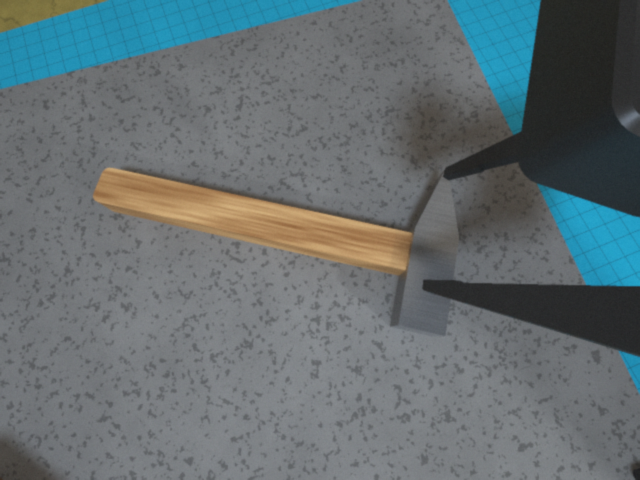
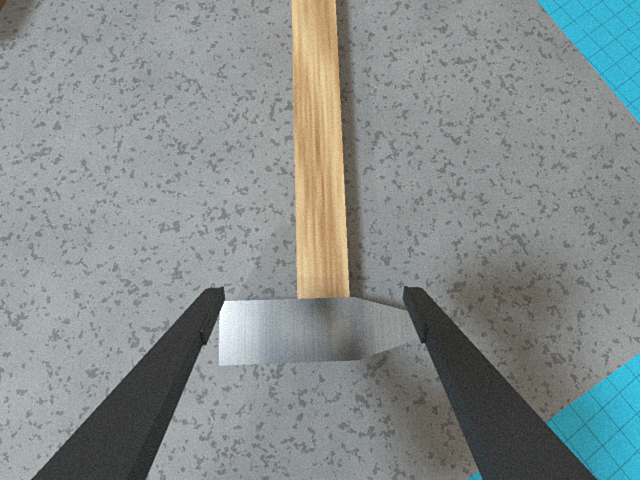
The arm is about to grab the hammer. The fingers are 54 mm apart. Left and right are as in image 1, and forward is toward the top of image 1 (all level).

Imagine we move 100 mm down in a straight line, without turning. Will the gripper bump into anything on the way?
Yes.
